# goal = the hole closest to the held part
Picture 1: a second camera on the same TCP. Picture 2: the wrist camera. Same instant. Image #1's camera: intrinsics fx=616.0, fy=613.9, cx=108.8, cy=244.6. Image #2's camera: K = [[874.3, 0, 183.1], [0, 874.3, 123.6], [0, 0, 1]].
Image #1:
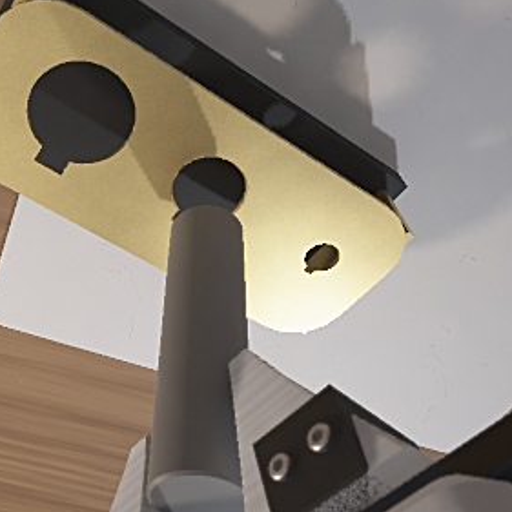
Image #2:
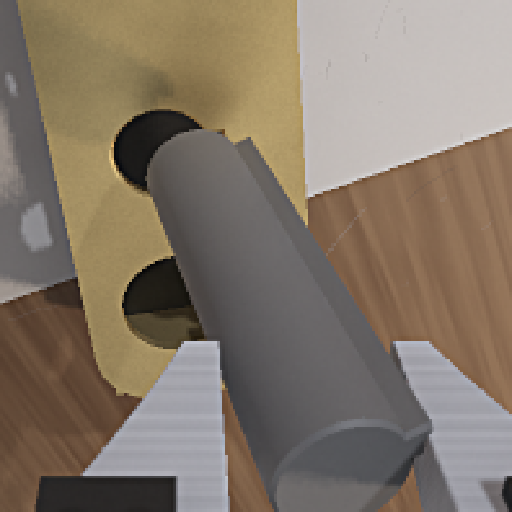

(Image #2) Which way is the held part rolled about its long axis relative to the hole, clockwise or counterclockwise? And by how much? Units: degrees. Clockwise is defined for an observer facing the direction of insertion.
Counterclockwise, 13 degrees

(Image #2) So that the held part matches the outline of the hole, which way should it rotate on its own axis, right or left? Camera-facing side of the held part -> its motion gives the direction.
Right

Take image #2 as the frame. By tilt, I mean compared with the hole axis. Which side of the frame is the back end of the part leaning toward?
Right

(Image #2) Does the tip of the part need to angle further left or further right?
Further right

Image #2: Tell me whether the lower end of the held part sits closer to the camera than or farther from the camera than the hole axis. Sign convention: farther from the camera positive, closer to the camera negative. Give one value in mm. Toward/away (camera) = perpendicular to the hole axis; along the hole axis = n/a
-2

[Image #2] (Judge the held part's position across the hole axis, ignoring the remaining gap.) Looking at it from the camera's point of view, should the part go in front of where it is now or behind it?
behind
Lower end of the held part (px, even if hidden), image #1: (206, 232)
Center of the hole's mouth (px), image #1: (209, 190)
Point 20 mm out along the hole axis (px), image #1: (214, 225)
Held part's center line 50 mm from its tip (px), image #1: (203, 365)
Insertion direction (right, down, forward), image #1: [0.06, -0.57, 0.82]
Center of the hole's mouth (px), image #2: (161, 154)
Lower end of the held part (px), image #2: (193, 171)
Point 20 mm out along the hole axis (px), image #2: (169, 201)
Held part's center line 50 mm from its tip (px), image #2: (266, 320)
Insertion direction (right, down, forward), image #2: [-0.11, -0.48, 0.87]
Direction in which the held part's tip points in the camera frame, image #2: [-0.24, -0.46, 0.85]
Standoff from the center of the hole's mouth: 13 mm
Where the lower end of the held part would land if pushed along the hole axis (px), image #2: (187, 140)
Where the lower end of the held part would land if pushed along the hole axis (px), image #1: (203, 209)

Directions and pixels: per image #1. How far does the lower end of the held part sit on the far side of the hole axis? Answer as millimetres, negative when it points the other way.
6

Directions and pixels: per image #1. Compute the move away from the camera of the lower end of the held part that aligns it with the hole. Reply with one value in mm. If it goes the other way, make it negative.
-6
